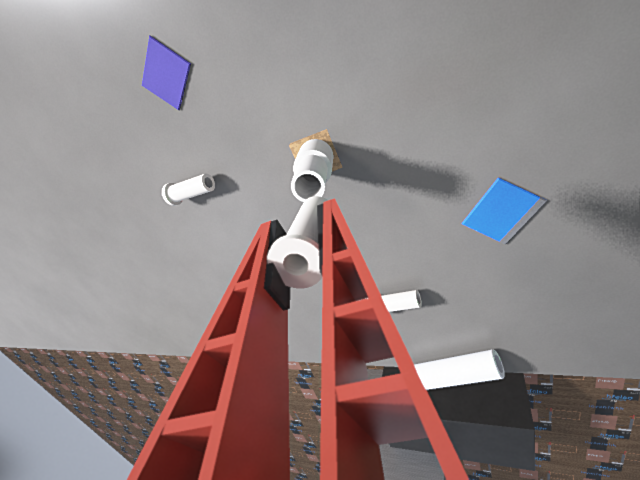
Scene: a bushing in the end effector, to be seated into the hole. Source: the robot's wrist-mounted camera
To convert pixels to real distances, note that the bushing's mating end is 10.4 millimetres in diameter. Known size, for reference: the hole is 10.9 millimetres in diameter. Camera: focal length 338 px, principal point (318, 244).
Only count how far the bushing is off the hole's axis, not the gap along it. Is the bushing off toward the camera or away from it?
toward
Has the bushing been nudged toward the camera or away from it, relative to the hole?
Toward it
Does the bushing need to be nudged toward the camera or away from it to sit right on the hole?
Away from it
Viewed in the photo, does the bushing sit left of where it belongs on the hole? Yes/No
No
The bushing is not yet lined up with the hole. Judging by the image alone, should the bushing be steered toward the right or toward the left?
Toward the left
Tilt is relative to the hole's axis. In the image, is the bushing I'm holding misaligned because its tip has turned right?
Yes
